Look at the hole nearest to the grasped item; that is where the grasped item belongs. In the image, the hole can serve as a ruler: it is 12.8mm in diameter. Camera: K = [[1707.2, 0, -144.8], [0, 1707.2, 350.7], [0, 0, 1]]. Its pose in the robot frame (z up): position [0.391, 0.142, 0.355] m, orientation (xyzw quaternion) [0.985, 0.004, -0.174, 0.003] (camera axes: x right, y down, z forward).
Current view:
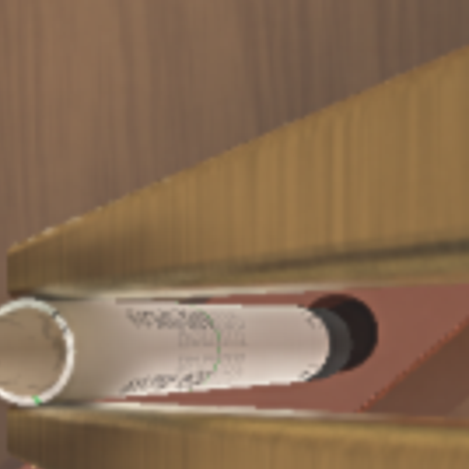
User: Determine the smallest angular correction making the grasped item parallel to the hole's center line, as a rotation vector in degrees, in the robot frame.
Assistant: [-1, 13, 0]
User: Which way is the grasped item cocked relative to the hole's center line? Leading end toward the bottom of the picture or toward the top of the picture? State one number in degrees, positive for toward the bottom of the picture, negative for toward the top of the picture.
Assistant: -0.5
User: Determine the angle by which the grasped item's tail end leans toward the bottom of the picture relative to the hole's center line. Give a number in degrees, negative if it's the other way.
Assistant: 0.5
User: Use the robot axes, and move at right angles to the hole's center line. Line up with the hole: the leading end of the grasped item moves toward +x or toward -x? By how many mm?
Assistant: 0.2 mm +x
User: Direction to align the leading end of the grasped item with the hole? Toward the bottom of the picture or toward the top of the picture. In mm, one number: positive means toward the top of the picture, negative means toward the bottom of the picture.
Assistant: 1.7
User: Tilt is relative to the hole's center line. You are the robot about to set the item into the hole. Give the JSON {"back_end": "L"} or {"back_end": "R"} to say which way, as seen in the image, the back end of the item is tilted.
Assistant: {"back_end": "L"}
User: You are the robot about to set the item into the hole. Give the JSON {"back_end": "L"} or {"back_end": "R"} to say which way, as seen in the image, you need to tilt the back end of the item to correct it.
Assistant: {"back_end": "R"}
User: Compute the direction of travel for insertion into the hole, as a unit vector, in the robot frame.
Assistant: [0.00, 0.00, -1.00]
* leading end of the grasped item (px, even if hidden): x=317, y=343
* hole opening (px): x=337, y=333
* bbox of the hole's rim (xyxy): [297, 293, 378, 372]
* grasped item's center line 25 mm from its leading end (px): x=256, y=345
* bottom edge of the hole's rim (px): x=337, y=372
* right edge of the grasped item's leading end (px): x=346, y=343
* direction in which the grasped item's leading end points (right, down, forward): [0.54, -0.01, 0.84]
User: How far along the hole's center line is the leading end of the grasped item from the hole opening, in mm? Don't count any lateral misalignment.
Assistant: Hard to tell from nearly end-on: probably 30 to 60 mm. A side view would help.
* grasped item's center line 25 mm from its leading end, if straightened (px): x=299, y=343
